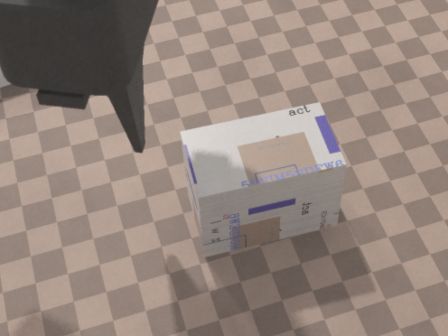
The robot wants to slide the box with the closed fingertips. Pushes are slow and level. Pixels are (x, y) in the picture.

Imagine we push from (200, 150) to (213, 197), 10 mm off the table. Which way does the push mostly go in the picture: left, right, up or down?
down

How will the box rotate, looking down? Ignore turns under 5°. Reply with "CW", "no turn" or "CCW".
CCW
